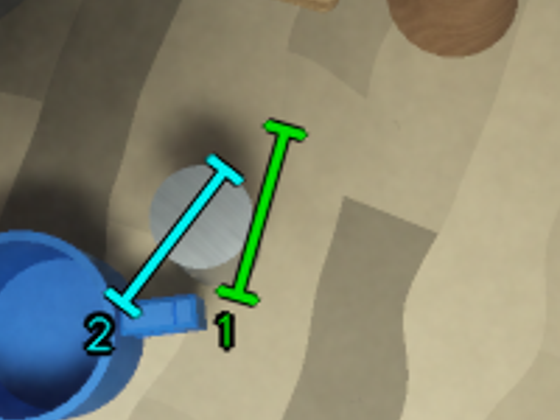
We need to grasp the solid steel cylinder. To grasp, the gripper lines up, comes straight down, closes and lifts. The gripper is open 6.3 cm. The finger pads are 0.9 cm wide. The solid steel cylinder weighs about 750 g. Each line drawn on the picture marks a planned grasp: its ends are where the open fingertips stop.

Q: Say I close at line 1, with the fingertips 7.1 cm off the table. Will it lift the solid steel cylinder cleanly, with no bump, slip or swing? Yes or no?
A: No
